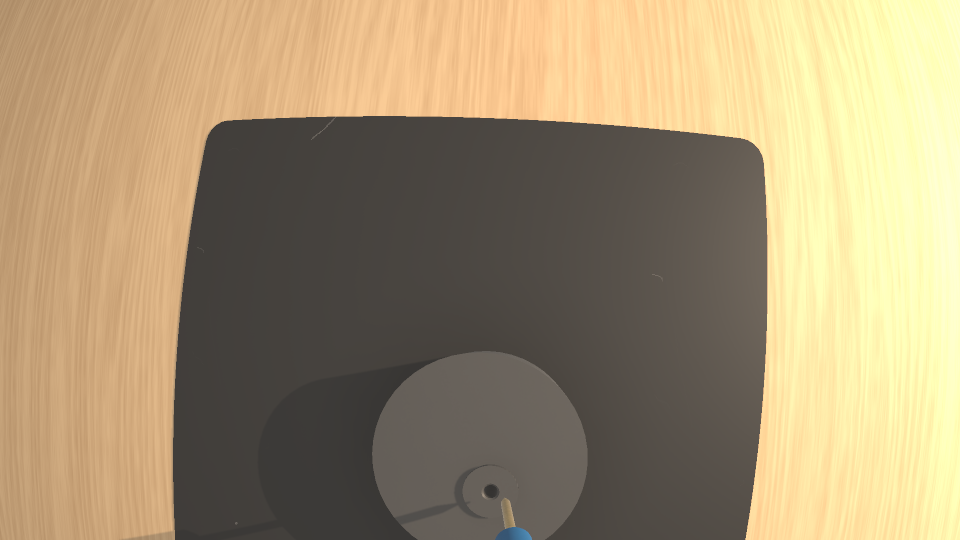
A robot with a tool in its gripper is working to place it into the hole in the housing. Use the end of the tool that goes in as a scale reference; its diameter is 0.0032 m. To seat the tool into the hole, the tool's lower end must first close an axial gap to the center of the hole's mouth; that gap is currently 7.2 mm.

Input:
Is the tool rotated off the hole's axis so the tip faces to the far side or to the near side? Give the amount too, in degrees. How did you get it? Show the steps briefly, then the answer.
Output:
If it were straight, the tool would be seen about 17° from end-on
It's seen about 21° from end-on
Its tail end leans 21 - 17 = 4° to the far side, so its tip points to the near side
Answer: Near side, 4°
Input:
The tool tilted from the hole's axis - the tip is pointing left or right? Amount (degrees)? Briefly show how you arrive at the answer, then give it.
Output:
Tip at (504, 498)
30 mm back along its center line: (511, 533)
If it were straight, that would be at (500, 526)
The difference has a component of 11.6 px right
At about 3.45 px/mm, that's 11.6 / 3.45 = 3.4 mm
Its tail end leans asin(3.4 / 30) = 7° that way, so its tip points left
Answer: Left, 7°
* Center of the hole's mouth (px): (490, 492)
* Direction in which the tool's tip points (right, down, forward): [-0.02, 0.07, 1.00]
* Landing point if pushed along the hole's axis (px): (505, 492)
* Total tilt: 7°
